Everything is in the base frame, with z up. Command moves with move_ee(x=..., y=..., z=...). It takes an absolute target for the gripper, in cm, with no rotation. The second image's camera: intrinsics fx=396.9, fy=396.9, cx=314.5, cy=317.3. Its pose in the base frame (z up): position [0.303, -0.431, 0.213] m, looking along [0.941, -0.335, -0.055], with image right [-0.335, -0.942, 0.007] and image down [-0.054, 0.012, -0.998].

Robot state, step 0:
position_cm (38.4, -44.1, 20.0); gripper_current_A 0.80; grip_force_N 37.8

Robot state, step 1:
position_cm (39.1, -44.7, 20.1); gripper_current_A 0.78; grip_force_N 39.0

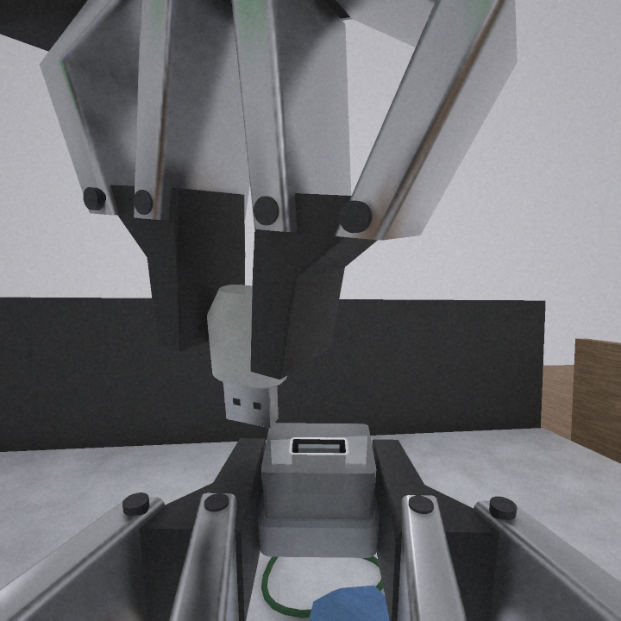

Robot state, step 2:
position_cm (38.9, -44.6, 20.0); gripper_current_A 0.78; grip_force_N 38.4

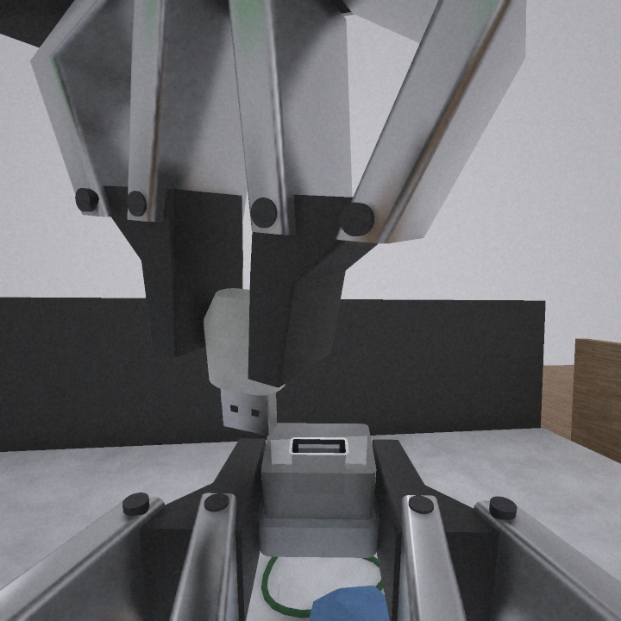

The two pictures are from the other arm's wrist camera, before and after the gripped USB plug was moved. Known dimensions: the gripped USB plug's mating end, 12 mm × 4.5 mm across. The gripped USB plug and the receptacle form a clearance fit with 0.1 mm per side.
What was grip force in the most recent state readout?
38.4 N
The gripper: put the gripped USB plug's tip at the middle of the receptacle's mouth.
move_ee(x=38.1, y=-46.0, z=19.6)
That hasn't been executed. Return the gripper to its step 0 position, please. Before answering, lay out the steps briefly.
Now at (38.9, -44.6, 20.0)
Move by (-0.5, 0.5, 0.0)
x: 38.9 - 0.5 = 38.4
y: -44.6 + 0.5 = -44.1
z: 20.0 + 0.0 = 20.0
So: move_ee(x=38.4, y=-44.1, z=20.0)
